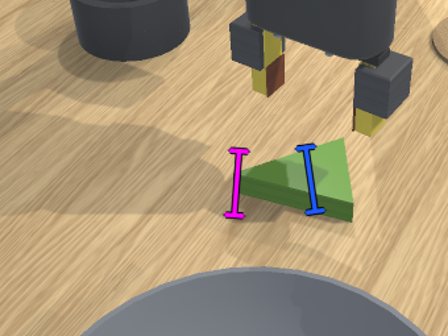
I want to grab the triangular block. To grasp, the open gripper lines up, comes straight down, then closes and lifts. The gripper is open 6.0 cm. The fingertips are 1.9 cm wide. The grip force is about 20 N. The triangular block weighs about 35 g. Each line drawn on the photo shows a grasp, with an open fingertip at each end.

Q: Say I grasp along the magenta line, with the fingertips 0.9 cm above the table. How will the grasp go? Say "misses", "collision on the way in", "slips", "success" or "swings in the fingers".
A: success
